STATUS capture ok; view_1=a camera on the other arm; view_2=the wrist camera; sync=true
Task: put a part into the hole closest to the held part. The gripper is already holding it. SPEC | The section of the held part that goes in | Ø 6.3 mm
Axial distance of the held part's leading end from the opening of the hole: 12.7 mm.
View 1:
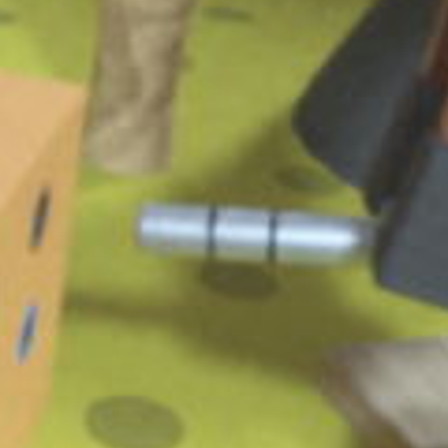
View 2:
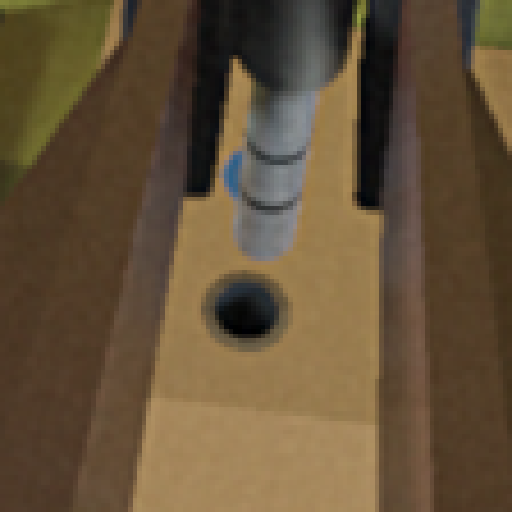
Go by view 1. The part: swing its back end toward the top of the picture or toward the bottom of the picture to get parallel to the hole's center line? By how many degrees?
Down, 8°
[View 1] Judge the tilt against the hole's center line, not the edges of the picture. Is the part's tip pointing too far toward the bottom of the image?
Yes
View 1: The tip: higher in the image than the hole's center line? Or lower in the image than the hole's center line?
Higher
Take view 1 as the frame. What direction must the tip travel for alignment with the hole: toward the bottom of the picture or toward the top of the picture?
Down
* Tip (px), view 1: [137, 228]
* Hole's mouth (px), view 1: [40, 218]
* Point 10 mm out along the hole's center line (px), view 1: [115, 233]
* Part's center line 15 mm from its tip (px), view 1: [257, 236]
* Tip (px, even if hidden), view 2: [262, 236]
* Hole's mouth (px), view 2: [246, 310]
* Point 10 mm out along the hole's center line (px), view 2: [260, 243]
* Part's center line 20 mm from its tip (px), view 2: [281, 111]
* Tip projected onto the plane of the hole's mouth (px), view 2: [245, 322]
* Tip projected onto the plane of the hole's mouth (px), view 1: [41, 208]
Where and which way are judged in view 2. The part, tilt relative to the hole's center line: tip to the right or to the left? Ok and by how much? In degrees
Right, 2°
